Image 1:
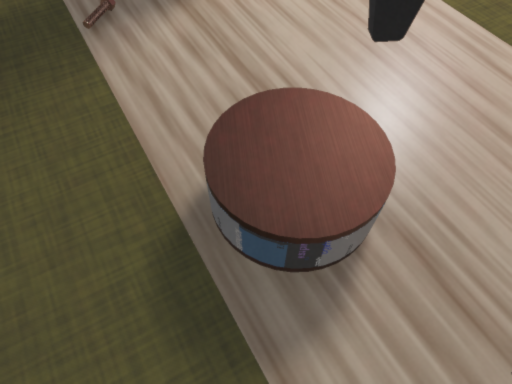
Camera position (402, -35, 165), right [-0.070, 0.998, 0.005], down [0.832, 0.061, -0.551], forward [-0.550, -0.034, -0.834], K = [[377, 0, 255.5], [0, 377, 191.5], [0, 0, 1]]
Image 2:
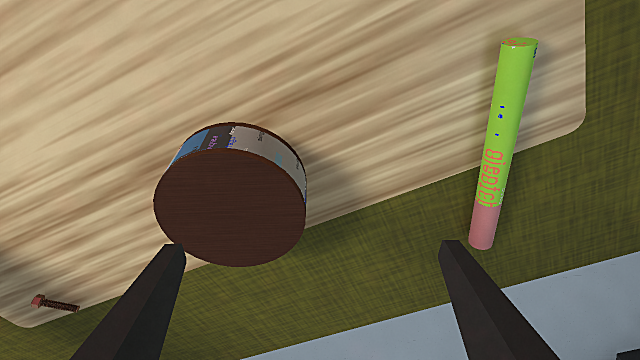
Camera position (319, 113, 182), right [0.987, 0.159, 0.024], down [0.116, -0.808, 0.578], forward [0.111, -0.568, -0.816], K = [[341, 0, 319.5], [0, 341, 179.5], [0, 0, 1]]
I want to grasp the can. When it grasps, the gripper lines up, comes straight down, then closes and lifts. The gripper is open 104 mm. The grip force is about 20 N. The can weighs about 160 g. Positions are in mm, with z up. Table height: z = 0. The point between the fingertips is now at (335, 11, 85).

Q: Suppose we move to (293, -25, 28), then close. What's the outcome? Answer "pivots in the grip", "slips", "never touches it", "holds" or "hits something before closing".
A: holds

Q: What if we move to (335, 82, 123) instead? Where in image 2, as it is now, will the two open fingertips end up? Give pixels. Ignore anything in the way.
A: (103, 144) and (621, 140)

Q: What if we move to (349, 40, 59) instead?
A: (232, 160) and (475, 158)
